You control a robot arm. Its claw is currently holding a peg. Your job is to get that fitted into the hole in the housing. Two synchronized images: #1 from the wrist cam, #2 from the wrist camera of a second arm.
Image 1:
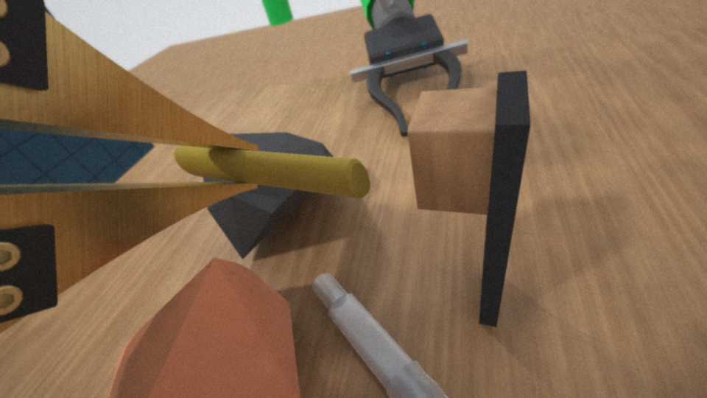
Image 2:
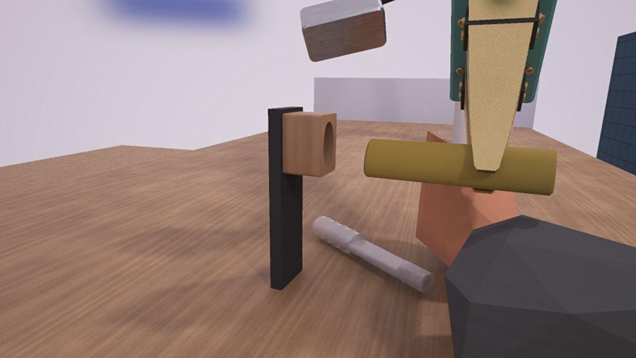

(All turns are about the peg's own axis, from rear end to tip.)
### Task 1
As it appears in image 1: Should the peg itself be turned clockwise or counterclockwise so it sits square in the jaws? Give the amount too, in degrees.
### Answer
Counterclockwise, 25°
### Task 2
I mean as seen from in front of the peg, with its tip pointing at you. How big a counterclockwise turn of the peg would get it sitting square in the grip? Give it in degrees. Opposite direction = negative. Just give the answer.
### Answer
25
